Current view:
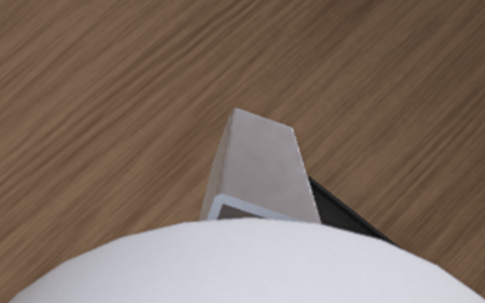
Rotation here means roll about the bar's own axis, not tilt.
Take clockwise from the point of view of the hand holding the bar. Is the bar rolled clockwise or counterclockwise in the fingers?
clockwise
